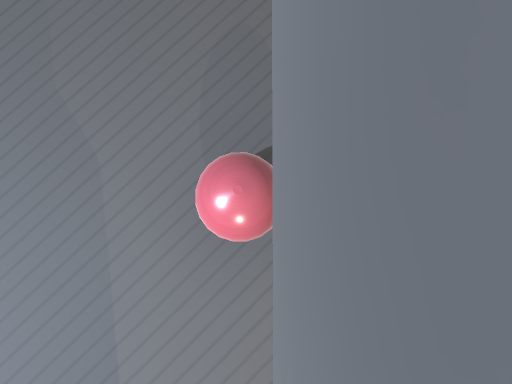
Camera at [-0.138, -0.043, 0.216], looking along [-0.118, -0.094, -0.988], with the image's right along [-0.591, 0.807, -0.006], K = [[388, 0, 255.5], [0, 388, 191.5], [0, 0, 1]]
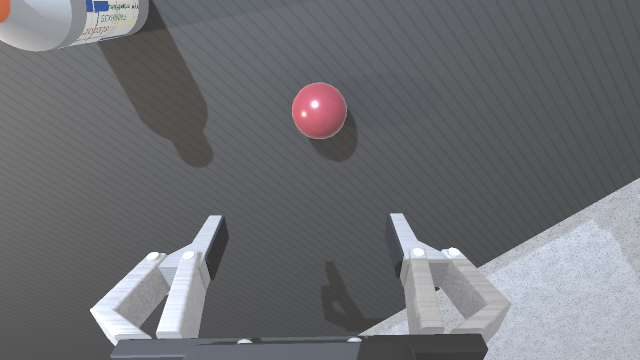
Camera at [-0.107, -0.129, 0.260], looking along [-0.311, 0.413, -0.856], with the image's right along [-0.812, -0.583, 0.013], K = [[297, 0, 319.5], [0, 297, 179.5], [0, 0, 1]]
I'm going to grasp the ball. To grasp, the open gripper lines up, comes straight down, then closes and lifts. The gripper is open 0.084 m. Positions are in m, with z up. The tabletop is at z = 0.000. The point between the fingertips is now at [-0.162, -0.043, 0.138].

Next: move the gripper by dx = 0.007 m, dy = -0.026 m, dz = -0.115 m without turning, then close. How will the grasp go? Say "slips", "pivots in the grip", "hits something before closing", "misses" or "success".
success

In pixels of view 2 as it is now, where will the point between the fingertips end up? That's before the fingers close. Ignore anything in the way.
[321, 110]

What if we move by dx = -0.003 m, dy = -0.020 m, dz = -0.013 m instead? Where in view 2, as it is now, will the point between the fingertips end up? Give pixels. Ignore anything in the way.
[332, 188]

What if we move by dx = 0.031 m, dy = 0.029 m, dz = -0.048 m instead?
[246, 185]
